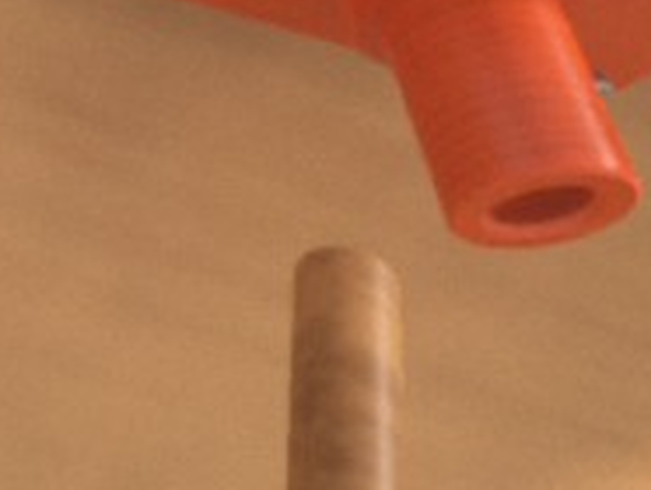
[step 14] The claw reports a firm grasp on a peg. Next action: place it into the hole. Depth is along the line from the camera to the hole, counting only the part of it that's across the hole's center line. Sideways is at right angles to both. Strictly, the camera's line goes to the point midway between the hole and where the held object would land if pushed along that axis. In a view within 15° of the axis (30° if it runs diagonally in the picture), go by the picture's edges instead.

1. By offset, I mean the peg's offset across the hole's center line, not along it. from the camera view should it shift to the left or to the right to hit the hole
to the right
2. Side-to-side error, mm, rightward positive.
-15.4 mm
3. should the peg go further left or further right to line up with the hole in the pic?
further right
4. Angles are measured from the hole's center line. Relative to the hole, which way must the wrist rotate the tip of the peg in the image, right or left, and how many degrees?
Left, 12 degrees
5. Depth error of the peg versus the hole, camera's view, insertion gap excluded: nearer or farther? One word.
nearer
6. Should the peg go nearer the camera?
No
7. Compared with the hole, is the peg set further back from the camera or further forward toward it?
Further forward
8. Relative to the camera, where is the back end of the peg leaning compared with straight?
Toward the camera
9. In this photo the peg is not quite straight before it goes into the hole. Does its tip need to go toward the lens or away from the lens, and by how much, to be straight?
Toward the lens, 22°
